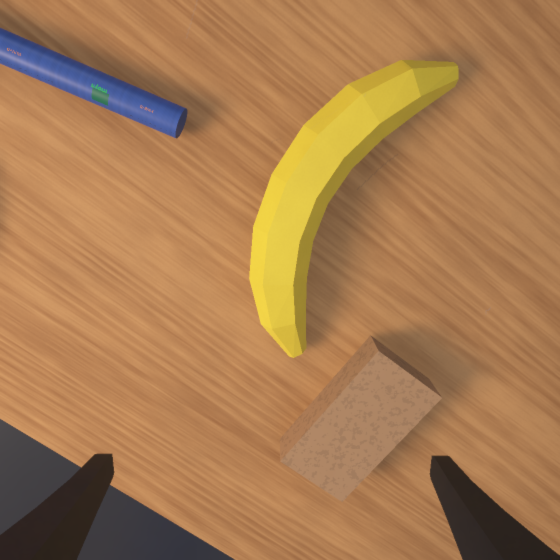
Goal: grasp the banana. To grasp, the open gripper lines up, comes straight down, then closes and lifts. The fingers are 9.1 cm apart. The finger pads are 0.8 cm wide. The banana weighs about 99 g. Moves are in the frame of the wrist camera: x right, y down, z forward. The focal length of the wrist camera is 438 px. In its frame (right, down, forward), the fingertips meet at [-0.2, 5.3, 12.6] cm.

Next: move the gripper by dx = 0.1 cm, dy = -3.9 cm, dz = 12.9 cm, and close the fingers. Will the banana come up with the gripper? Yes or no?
Yes

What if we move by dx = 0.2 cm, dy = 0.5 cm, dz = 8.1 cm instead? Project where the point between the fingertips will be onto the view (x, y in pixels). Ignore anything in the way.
[279, 402]

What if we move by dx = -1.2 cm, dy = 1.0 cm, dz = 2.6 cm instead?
[238, 462]

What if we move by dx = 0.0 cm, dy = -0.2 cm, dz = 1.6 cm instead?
[273, 435]

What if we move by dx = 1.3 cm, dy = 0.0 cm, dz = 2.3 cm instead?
[311, 436]

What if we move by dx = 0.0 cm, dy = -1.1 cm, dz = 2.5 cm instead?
[273, 401]

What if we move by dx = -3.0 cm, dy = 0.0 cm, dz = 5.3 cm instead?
[201, 409]
